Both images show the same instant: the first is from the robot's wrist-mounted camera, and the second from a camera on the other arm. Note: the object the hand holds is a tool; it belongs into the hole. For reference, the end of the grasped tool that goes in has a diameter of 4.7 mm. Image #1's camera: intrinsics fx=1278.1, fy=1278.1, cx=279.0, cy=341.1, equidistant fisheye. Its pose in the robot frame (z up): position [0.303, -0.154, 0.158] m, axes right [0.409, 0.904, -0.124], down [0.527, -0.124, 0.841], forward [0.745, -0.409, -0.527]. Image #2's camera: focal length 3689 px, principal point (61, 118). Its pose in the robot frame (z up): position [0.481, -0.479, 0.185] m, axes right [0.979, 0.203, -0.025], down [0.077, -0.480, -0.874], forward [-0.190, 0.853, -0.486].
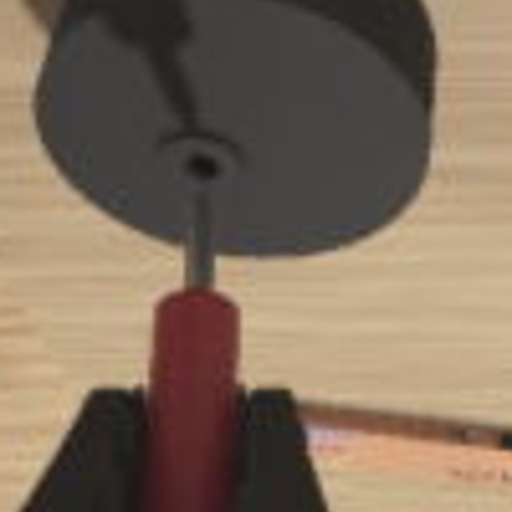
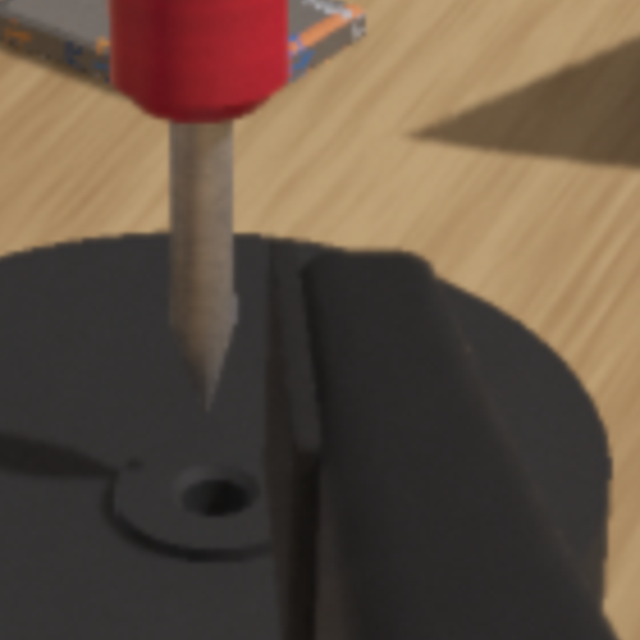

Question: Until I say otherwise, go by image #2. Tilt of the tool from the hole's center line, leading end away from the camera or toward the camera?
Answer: toward

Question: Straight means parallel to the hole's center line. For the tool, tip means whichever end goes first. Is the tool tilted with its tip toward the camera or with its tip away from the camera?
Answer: It's tilted 9° with its tip toward the camera.

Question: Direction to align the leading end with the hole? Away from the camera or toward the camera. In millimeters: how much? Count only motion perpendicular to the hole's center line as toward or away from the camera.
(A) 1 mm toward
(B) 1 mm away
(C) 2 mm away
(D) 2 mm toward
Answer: D

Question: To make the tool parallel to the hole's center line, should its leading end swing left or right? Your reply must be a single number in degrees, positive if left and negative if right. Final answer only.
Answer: 0

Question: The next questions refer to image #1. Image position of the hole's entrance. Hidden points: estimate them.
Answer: (201, 167)

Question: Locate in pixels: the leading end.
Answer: (203, 188)

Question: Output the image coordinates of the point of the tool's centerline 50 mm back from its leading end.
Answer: (190, 445)

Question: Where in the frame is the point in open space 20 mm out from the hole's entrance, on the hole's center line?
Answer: (181, 263)

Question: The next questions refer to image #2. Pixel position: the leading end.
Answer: (204, 408)

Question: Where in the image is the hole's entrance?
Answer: (215, 490)

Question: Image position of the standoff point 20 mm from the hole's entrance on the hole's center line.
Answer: (213, 266)

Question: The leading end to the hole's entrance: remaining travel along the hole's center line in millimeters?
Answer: 6 mm

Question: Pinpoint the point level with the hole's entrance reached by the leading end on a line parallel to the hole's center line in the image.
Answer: (205, 473)

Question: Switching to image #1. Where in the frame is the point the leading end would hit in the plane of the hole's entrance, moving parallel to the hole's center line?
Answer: (209, 161)

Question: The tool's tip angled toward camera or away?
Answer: away

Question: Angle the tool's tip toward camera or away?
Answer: toward
